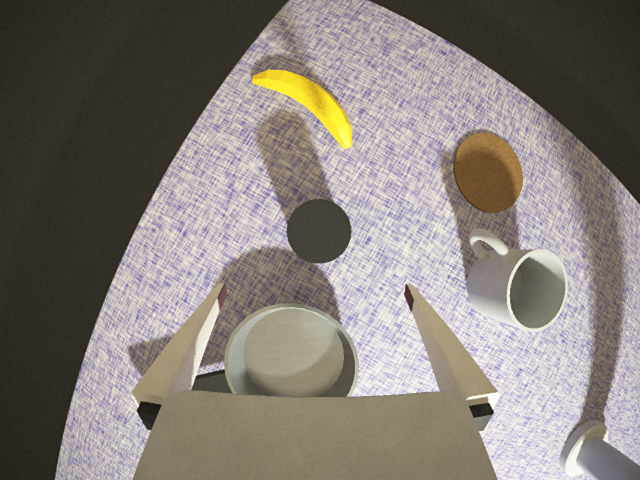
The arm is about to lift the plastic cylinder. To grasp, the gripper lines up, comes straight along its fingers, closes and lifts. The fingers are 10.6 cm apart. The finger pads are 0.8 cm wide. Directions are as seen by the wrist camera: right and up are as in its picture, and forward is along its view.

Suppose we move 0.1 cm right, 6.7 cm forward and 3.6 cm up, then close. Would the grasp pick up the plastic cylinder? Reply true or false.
true
